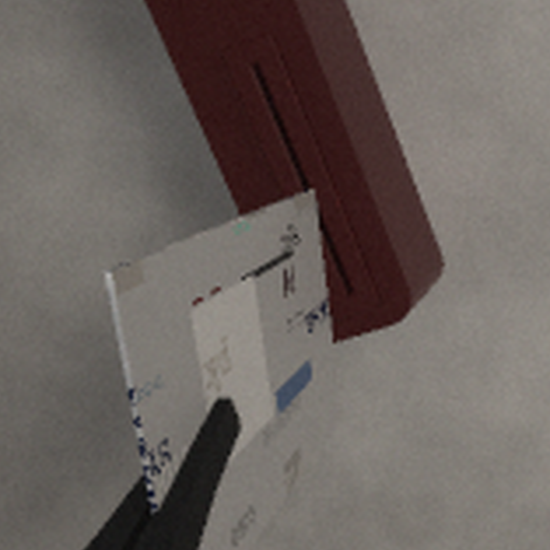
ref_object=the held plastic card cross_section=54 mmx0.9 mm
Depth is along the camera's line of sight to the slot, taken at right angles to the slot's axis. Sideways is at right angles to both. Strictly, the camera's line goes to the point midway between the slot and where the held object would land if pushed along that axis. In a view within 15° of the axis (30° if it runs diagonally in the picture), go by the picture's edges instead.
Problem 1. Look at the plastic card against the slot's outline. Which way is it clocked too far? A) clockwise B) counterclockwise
A
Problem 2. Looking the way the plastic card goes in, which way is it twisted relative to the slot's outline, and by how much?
Clockwise, 16°
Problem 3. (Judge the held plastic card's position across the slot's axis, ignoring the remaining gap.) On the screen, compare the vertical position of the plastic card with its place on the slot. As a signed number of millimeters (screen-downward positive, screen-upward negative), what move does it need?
-26.2 mm
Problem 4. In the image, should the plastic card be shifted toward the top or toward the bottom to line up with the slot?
Toward the top
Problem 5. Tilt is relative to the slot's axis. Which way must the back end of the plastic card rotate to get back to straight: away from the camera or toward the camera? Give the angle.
Away from the camera, 4°
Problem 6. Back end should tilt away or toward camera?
away
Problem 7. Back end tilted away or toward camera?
toward
